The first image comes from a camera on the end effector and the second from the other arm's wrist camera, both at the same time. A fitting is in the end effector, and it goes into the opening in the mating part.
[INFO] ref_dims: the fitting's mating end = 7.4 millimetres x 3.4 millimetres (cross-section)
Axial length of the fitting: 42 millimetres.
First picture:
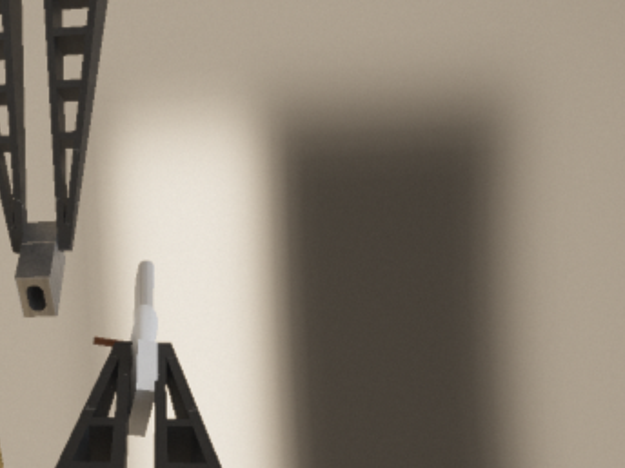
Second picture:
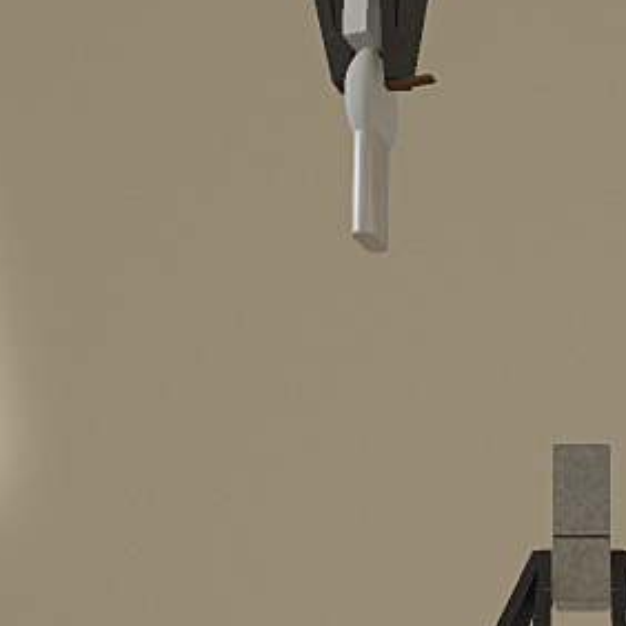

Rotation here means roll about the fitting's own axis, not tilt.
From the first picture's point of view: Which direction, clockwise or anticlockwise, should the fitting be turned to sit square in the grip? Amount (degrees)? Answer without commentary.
anticlockwise, 10°

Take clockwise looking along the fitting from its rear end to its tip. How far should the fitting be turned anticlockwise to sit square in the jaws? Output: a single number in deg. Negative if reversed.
10
